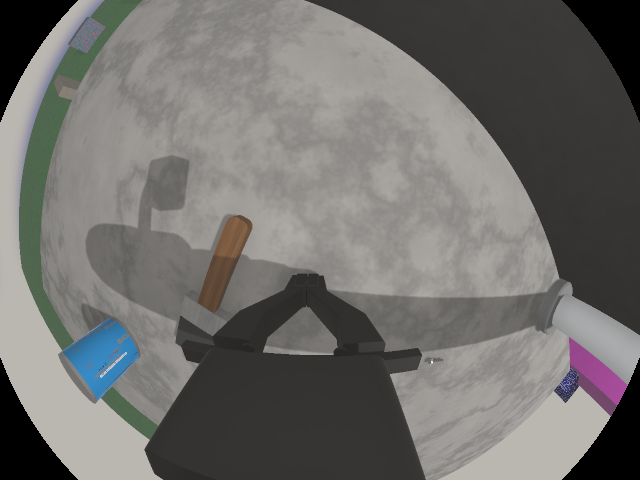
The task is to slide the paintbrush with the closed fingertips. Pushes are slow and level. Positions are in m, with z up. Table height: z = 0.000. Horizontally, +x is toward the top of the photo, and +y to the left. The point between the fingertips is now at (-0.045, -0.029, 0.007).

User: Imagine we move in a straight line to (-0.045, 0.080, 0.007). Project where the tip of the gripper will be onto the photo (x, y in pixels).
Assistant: (186, 277)

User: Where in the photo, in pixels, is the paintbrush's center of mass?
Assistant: (207, 309)

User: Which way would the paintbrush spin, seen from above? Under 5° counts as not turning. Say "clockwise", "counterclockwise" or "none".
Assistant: counterclockwise
